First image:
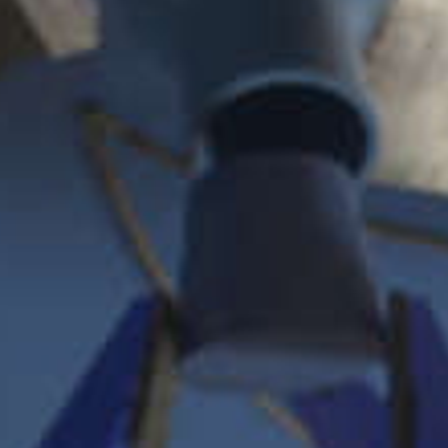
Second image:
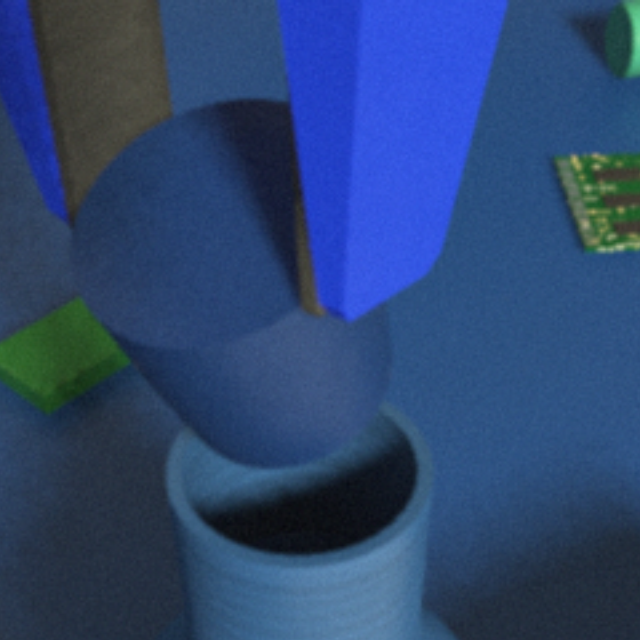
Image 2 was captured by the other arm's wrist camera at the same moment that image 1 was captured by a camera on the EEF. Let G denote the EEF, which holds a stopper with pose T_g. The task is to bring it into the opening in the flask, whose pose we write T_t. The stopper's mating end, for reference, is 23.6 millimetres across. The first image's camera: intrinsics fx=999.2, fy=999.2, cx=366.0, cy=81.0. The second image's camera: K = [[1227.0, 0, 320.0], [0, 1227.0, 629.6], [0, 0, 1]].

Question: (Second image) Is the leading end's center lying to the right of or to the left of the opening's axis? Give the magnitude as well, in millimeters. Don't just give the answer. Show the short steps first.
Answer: Leading end at (286, 374), opening at (299, 467)
Gap along the axis ≈ 9.6 mm
Pushed straight in, it lands at (289, 446)
Its miss has a component of 9.7 px left
Scale that way ≈ 9.75 px/mm
Offset = 9.7 / 9.75 = 1.0 mm
Answer: 1.0 mm left
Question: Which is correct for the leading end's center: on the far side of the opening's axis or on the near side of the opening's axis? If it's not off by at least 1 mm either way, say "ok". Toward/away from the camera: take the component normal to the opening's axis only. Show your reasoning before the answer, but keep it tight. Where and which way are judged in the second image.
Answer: The second image: leading end at (286, 374), opening at (299, 467)
The first image: leading end at (269, 191), opening at (284, 151)
Let g be the gap along the axis, d the offset away from the second image's camera, and s the offset to the right in the second image
s ≈ -1.0 mm
In the second image it looks 9.0 mm out along the axis: 0.72 g + 0.7 d = 9.0
In the first image it looks 4.8 mm out along the axis: 0.65 g - 0.61 d - 0.45 s = 4.8
Solving: g = 9.5 mm, d = 3.0 mm
Answer: Far side
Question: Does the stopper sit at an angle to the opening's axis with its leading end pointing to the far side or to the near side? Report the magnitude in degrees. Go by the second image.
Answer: 15° to the far side
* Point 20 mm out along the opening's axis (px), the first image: (300, 257)
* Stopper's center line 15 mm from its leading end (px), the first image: (278, 303)
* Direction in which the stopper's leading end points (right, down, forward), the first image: [-0.13, -0.84, 0.53]
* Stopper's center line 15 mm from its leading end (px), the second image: (240, 276)
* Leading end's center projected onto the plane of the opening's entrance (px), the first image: (263, 143)
